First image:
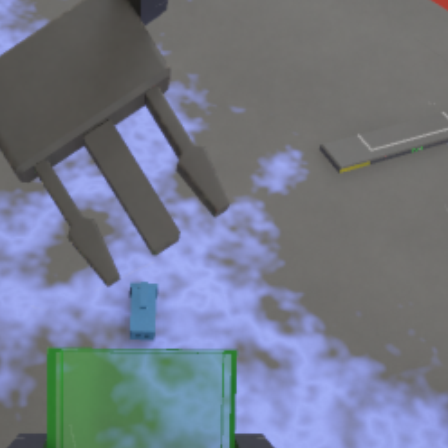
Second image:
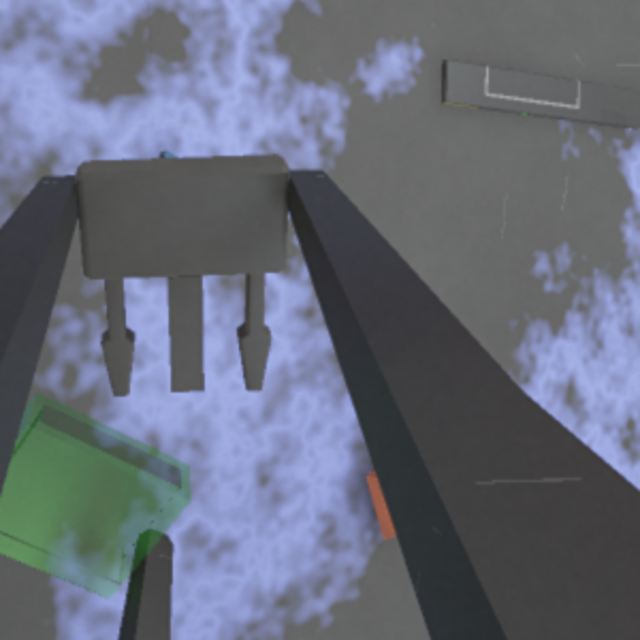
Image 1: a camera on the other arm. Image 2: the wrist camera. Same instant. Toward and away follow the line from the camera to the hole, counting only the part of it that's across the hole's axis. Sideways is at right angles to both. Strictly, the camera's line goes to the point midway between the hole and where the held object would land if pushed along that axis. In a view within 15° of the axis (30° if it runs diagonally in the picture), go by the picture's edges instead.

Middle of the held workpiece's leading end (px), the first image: (167, 246)
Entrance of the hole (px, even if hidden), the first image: (142, 350)
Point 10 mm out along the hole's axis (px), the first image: (143, 302)
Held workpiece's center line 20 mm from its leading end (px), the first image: (114, 161)
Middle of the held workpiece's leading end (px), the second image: (187, 386)
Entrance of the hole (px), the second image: (113, 446)
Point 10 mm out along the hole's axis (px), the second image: (137, 413)
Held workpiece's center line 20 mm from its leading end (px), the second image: (185, 300)
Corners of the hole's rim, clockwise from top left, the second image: (44, 403), (181, 469), (181, 488), (39, 421)
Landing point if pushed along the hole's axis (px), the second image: (133, 456)
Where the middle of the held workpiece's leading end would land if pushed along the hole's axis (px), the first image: (165, 351)

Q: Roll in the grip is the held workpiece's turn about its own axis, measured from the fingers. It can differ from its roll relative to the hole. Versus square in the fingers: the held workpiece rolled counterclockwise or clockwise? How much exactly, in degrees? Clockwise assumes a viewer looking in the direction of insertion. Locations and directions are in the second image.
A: 2 degrees counterclockwise

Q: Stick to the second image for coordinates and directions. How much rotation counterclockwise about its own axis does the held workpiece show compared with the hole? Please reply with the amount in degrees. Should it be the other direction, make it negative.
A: 2

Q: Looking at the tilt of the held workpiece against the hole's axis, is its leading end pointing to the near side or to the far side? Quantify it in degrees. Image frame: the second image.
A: 16 degrees to the far side

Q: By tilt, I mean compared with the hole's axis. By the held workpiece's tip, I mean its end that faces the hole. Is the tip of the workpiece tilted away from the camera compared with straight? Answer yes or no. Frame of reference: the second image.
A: yes

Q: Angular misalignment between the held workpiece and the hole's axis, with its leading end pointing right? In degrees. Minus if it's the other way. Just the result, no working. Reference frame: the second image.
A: 30

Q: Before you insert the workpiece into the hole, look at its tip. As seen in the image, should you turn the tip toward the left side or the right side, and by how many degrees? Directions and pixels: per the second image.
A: The left side, 30 degrees

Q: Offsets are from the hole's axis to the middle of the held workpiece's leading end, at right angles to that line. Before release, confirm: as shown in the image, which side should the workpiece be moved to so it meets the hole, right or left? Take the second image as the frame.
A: Left

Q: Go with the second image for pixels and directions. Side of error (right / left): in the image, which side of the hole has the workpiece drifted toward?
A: Right

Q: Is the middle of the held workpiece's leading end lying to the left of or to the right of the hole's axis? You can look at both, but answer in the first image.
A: Right

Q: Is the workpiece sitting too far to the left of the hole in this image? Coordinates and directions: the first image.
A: No
